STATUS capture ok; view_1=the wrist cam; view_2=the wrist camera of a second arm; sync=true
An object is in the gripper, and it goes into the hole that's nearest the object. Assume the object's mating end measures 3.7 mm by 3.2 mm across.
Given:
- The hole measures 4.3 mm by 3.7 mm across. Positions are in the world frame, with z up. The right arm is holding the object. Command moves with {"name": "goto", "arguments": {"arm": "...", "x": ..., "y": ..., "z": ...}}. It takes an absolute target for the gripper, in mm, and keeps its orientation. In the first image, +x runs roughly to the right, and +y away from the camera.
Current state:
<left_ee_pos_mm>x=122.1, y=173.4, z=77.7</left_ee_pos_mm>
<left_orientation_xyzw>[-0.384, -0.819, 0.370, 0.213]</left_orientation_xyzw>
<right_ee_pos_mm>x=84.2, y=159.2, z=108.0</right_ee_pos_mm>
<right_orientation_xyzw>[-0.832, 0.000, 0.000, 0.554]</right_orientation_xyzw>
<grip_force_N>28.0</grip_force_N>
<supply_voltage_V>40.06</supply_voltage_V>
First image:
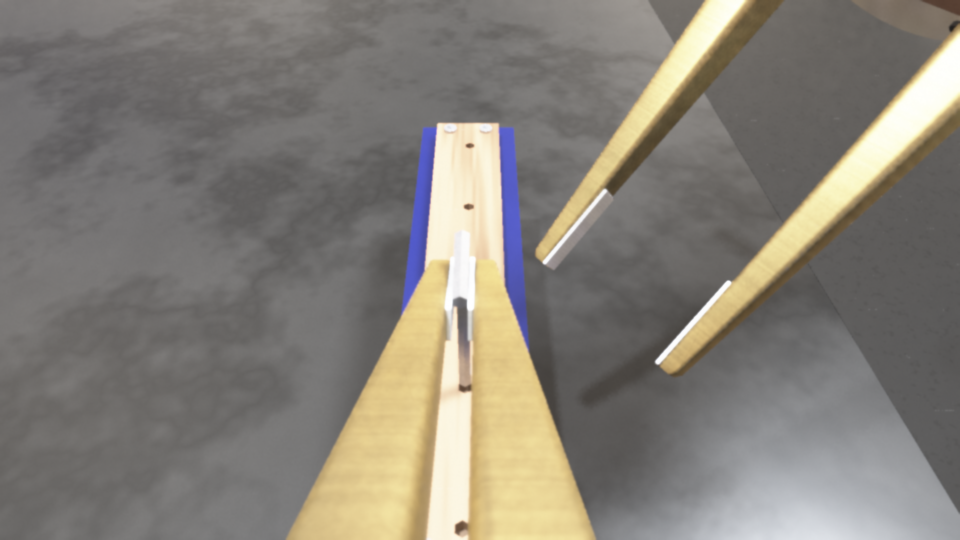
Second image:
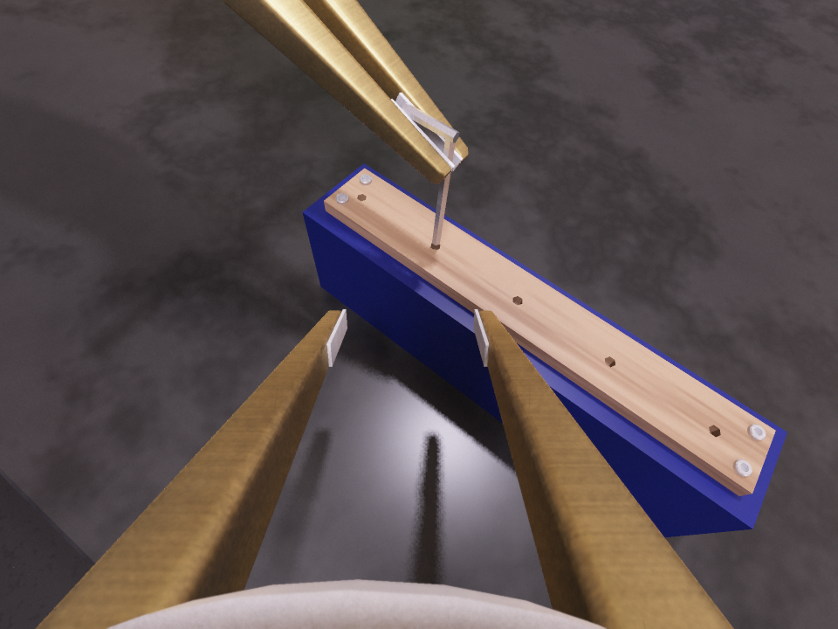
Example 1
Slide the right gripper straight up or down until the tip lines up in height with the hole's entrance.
{"name": "goto", "arguments": {"arm": "right", "x": 84.2, "y": 159.2, "z": 105.4}}
